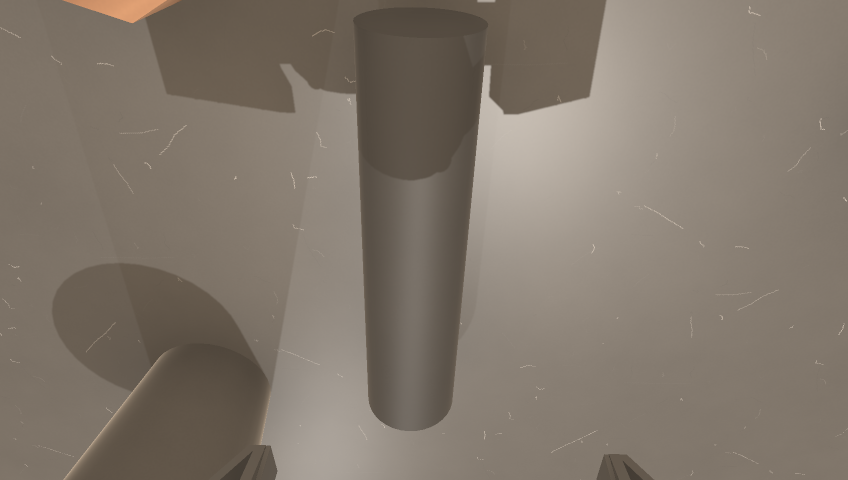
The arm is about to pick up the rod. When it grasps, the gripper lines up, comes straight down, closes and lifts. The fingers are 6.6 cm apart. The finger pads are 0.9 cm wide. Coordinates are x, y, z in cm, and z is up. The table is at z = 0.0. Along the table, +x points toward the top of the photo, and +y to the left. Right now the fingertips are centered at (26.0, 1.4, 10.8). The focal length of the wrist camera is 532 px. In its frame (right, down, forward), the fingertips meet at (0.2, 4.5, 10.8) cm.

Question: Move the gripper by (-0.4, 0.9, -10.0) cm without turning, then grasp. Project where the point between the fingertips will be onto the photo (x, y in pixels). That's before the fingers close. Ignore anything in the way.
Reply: (415, 219)

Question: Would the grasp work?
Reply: Yes

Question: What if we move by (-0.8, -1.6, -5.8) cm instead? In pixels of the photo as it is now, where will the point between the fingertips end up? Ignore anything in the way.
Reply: (491, 305)
